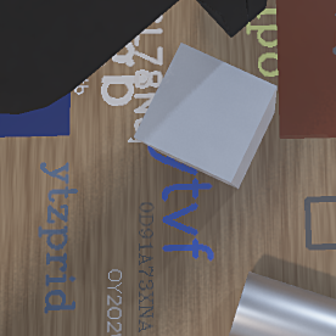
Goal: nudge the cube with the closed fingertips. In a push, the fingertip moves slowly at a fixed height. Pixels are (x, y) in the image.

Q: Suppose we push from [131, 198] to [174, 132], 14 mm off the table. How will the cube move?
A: It slides, and turns clockwise by about 30° (seen from above).
